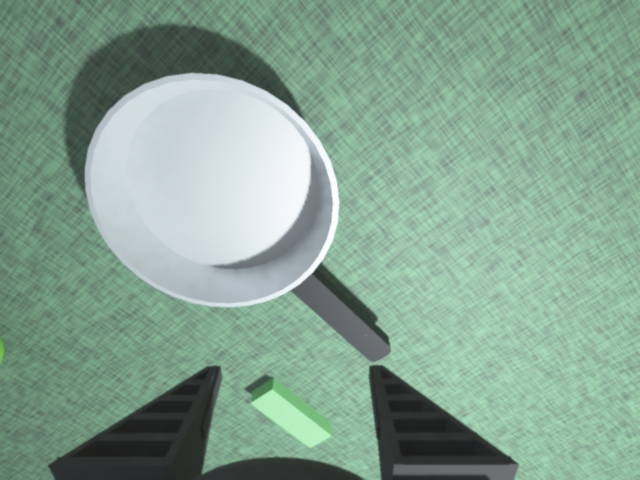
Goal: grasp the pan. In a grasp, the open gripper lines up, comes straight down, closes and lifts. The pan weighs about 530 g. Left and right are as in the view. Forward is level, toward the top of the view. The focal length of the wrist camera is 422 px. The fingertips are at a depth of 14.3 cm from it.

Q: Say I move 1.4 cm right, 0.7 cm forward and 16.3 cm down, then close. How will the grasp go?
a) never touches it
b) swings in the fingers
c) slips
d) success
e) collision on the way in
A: b

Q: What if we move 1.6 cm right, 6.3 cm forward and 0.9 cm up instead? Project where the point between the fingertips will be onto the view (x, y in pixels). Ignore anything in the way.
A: (349, 214)

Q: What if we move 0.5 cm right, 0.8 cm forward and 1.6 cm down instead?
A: (310, 321)
